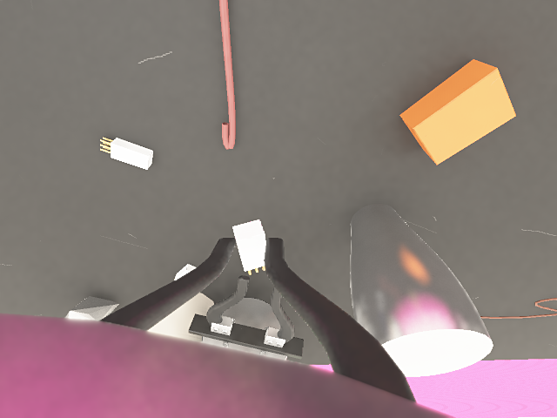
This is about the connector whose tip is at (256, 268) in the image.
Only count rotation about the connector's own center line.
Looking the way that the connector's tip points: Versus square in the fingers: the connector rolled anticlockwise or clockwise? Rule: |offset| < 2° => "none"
Anticlockwise
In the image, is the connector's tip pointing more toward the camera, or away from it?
Away
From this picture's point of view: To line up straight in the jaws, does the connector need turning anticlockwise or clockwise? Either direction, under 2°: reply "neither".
Clockwise
